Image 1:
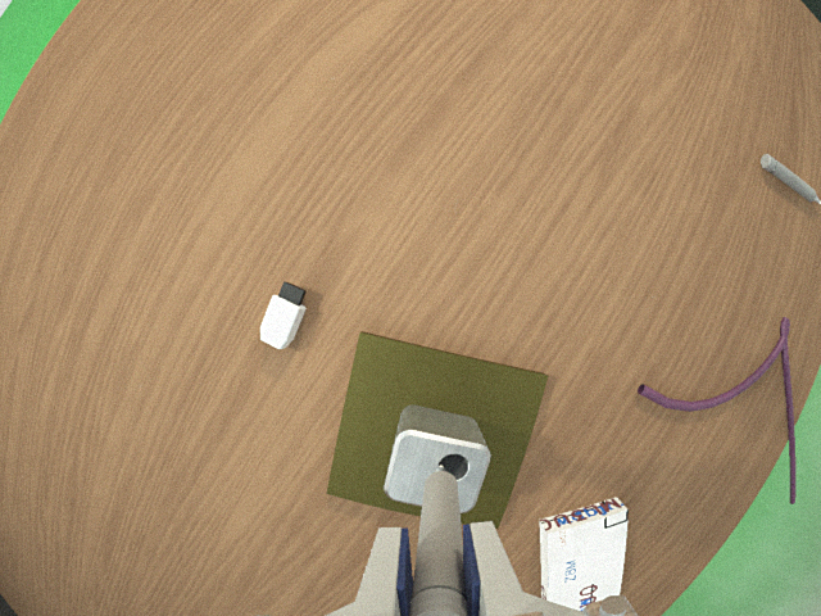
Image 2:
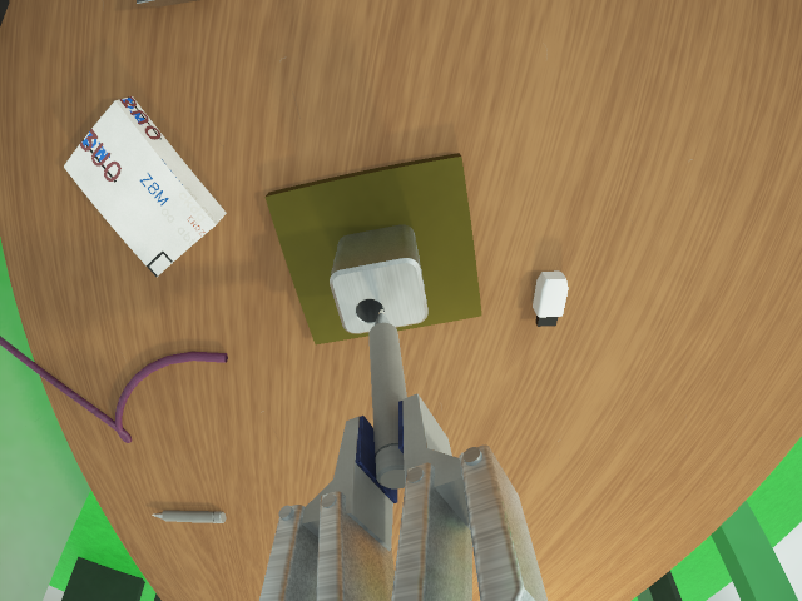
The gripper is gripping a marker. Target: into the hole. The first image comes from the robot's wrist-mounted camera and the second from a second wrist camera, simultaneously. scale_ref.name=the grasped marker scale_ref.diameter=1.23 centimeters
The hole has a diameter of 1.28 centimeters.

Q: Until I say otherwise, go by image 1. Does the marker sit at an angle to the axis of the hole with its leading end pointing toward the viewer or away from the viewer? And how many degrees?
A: Away, 2 degrees
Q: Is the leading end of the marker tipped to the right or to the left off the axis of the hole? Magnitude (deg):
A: Right, 2 degrees
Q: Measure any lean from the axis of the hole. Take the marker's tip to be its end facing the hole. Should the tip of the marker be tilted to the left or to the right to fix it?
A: The tip should be tilted to the left.
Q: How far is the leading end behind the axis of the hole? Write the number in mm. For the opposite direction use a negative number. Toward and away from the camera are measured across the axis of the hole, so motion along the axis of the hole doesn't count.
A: -2.1
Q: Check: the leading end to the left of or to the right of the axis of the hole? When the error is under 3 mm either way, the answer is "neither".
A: Left
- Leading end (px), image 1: (441, 466)
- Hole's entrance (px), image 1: (453, 467)
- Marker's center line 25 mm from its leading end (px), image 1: (440, 493)
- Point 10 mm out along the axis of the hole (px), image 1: (455, 478)
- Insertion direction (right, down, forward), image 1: [0.03, -0.01, 1.00]
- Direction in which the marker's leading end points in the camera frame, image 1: [0.08, 0.02, 1.00]
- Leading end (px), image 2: (381, 310)
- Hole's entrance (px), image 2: (369, 311)
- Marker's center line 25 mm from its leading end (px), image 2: (384, 343)
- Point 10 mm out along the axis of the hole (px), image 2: (369, 323)
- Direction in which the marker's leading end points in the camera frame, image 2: [-0.08, -0.50, 0.86]
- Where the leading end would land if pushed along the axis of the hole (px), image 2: (381, 309)
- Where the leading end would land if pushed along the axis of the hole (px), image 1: (441, 465)
